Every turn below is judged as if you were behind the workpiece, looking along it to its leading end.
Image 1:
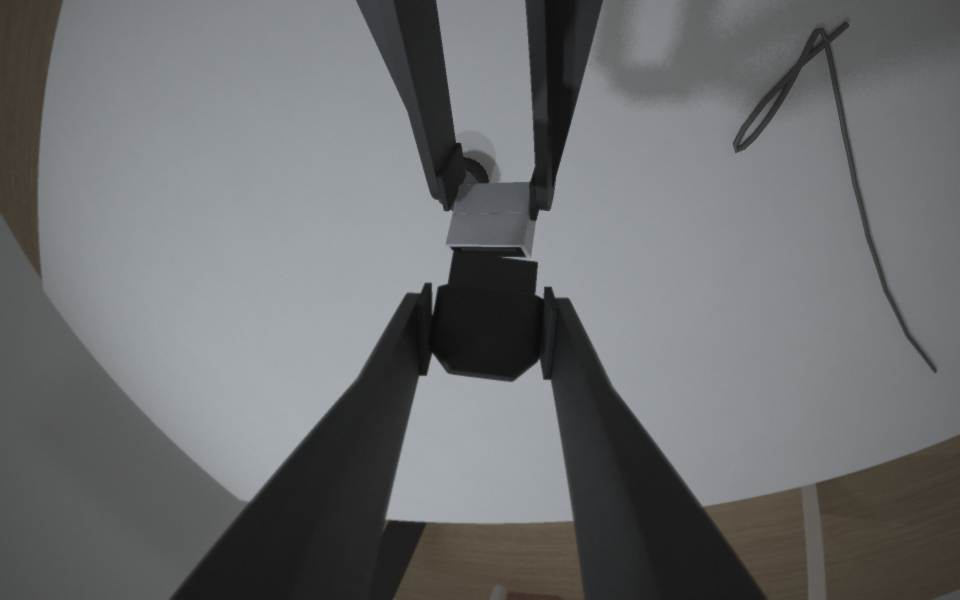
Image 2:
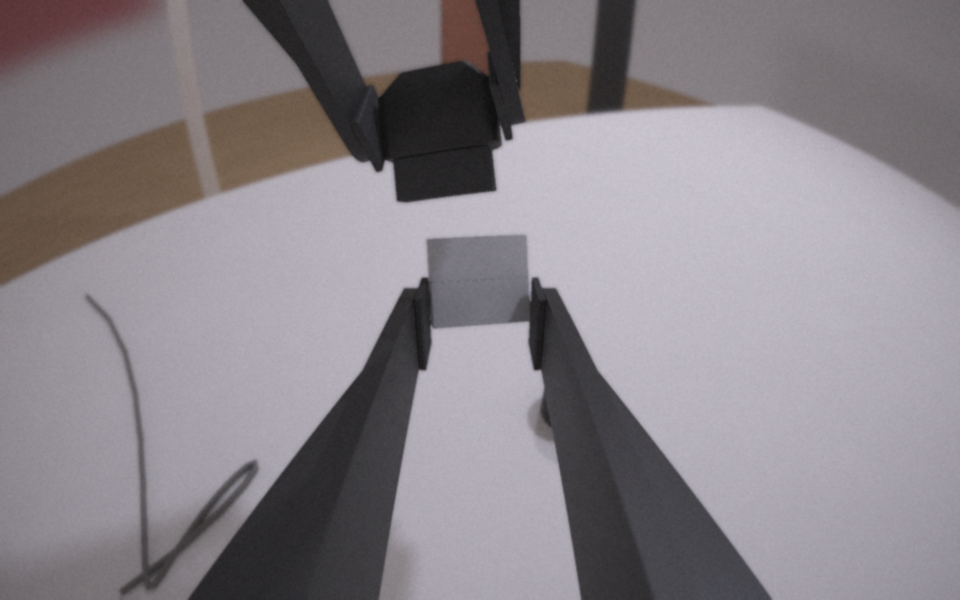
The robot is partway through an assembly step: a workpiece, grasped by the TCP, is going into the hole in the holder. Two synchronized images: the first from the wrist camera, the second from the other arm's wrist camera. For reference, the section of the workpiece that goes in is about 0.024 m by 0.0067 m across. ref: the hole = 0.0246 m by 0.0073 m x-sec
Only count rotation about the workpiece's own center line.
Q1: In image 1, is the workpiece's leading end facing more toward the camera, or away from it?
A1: away

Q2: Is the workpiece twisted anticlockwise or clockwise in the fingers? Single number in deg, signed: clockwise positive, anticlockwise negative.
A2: 1
